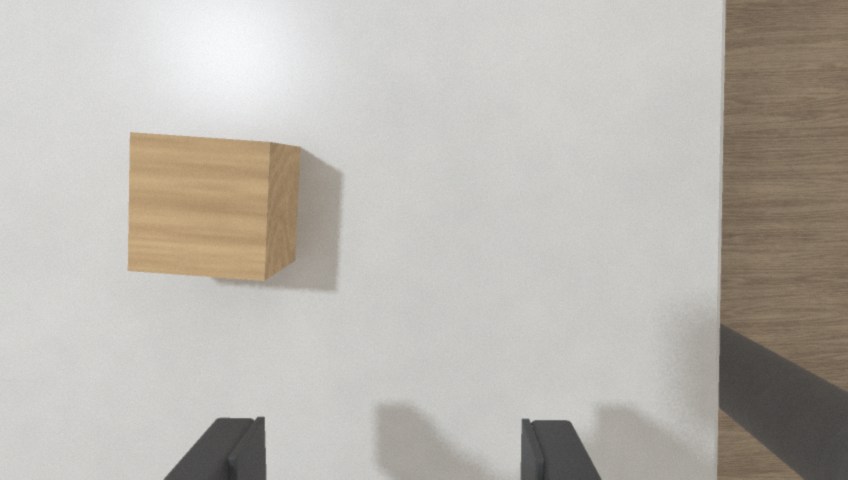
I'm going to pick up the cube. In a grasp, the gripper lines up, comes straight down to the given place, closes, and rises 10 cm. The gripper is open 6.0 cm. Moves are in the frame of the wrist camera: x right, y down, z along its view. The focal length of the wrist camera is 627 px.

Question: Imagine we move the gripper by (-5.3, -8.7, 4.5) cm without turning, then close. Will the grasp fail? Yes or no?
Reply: No

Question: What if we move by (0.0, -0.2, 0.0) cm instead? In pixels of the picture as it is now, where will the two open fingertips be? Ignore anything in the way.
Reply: (266, 454) and (520, 456)

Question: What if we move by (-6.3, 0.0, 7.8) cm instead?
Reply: (146, 384) and (311, 385)

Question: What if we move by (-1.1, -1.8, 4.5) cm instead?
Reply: (266, 350) and (461, 351)

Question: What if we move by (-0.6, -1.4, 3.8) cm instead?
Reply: (277, 370) and (479, 371)

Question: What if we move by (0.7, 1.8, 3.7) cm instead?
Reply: (320, 476) and (523, 477)

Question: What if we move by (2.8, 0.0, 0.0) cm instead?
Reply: (384, 461) and (639, 463)
